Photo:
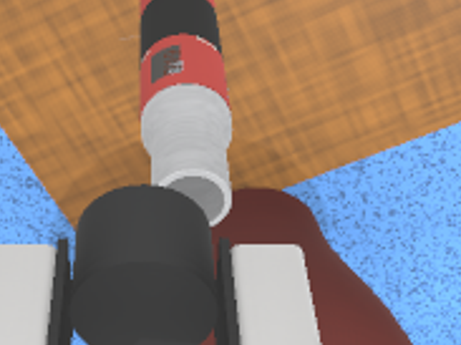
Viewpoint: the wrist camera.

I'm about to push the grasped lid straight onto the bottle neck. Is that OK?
No. Shift the grasped lid 8.4 mm right and 13.7 mm to the far side. Then slide it straight on.
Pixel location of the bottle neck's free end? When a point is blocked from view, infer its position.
[191, 201]
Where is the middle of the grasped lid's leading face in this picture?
[143, 234]
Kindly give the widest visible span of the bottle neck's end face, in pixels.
80 px
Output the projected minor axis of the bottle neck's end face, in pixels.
62 px
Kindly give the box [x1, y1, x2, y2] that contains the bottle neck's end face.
[151, 170, 232, 232]
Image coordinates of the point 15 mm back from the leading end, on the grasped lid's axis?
[143, 307]
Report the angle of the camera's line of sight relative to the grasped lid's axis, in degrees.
43 degrees
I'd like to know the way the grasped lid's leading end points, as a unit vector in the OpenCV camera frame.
[0.00, -0.61, 0.79]
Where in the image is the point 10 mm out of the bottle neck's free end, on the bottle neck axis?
[194, 238]
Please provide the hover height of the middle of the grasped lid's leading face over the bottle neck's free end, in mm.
24.1 mm
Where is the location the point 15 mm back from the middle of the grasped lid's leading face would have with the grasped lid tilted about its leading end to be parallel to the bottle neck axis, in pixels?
[143, 305]
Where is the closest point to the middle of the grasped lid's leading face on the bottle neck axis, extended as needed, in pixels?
[198, 295]
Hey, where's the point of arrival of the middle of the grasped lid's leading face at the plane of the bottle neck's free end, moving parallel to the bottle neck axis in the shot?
[143, 143]
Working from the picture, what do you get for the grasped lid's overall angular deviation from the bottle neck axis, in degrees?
2 degrees
